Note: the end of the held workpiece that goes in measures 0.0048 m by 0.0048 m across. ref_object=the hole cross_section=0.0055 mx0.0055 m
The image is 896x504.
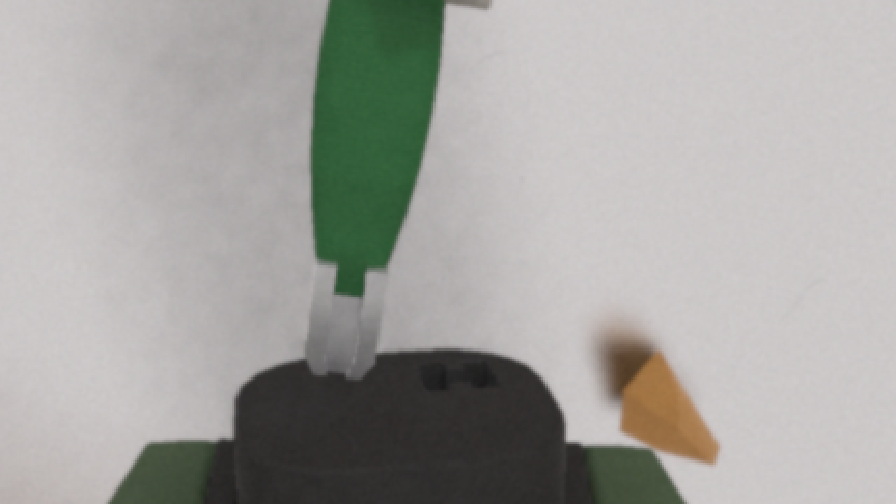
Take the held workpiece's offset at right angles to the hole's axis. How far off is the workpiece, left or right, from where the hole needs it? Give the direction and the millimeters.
9 mm left
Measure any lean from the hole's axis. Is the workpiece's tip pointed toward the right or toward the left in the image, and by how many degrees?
Toward the left, 10°
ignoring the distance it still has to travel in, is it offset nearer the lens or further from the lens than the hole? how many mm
nearer the lens, 7 mm
